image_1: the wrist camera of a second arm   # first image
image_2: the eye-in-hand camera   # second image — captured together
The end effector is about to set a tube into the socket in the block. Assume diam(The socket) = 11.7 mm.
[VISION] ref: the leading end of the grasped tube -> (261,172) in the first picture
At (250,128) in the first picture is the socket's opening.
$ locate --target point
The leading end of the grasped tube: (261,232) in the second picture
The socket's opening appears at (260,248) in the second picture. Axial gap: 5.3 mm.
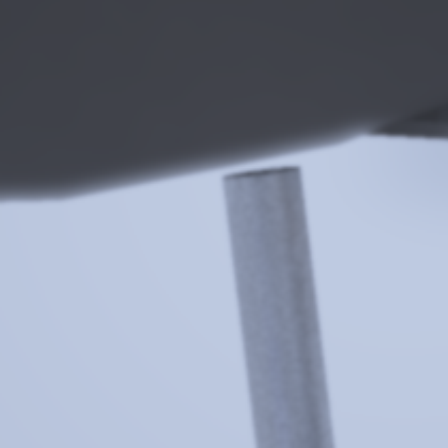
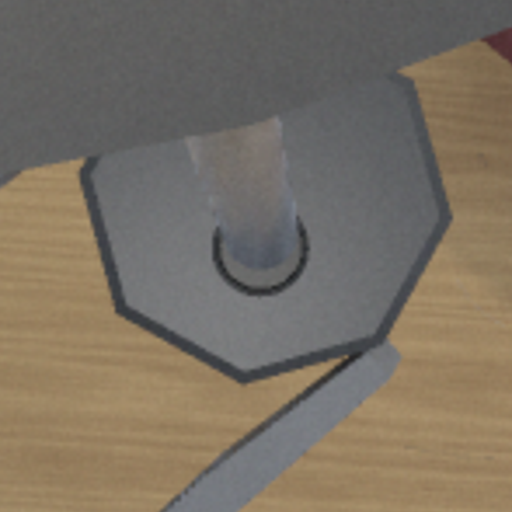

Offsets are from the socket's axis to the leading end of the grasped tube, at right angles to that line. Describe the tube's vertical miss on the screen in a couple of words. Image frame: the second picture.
Too far up
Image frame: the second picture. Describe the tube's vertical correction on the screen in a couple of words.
Move it down
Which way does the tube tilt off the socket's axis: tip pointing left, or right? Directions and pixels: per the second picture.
right
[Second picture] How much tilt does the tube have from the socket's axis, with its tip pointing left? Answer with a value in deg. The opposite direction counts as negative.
-2.7
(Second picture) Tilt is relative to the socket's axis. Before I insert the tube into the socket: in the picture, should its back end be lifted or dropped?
Dropped
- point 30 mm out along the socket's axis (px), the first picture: (236,370)
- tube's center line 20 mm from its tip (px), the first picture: (280,328)
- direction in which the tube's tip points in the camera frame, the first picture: [-0.12, -0.99, -0.06]
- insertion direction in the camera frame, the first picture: [0.06, -1.00, 0.01]
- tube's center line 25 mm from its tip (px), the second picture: (250,195)
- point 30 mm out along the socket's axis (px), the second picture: (259,249)
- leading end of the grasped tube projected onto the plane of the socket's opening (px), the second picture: (261,232)
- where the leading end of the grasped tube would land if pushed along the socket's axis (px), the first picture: (263,129)
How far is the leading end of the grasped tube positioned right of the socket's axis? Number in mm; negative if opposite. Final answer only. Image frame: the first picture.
1.7
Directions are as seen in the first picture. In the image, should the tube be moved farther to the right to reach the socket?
No
